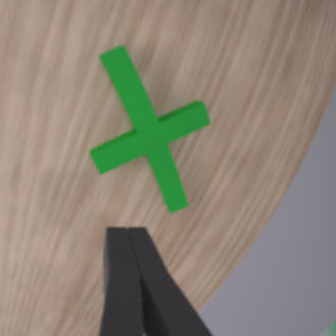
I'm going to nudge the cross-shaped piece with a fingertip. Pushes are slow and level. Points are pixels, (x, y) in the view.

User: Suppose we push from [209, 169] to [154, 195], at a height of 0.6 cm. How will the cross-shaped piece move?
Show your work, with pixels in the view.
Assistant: In the view, it goes mostly left.
The center of mass is at [150, 135].
The push's line passes below the center of mass.
Pushing left, below the center of mass, turns it clockwise.
Answer: It slides, and turns clockwise by about 25° (seen from above).
